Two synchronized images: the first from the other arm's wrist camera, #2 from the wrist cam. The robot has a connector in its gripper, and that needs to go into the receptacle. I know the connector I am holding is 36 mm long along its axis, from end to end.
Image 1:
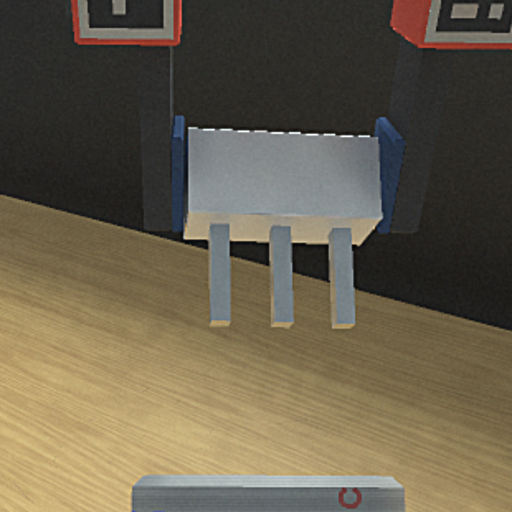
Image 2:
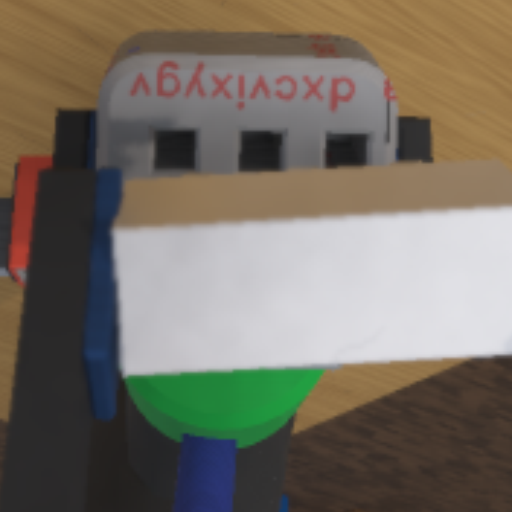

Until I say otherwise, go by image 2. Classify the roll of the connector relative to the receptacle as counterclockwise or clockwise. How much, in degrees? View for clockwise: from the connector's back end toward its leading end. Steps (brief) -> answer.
Across its leading end, its midline runs from [183, 189] to [422, 175]
Matched to the receptacle, that would run from [183, 179] to [422, 185]
So it's rolled about 5° counterclockwise
Final answer: 5° counterclockwise

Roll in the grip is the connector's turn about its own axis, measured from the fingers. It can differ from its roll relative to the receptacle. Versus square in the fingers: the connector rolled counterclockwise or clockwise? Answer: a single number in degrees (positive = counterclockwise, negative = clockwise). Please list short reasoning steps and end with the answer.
Across its leading end, its midline runs from [183, 189] to [422, 175]
Square in the fingers, that would run from [183, 179] to [422, 185]
So it's rolled about 5° counterclockwise
Final answer: 5

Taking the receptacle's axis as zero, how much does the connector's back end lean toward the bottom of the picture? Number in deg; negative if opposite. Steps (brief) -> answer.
Leading end at [302, 182]
30 mm back along its center line: [325, 267]
If it were straight, that would be at [327, 278]
The difference has a component of 10.8 px toward the top of the picture
At about 10.62 px/mm, that's 10.8 / 10.62 = 1.0 mm
Its back end leans asin(1.0 / 30) = 2° that way, so its leading end points toward the bottom of the picture
Final answer: -2

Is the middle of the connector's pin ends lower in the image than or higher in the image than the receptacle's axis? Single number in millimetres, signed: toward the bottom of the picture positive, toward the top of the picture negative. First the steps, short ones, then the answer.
Leading end at [302, 182], receptacle at [260, 153]
Gap along the axis ≈ 29.6 mm
Pushed straight in, it lands at [286, 120]
Its miss has a component of 32.5 px toward the top of the picture
Scale that way ≈ 7.03 px/mm
Offset = 32.5 / 7.03 = 4.6 mm
Final answer: -4.6

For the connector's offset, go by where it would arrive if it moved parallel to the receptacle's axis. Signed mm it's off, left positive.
-3.6 mm
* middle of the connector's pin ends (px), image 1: [282, 324]
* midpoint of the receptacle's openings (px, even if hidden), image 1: [268, 479]
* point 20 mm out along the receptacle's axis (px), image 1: [267, 369]
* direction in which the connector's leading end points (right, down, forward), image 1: [0.00, 0.98, -0.18]
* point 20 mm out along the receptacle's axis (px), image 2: [267, 196]
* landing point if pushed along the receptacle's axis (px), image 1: [284, 480]
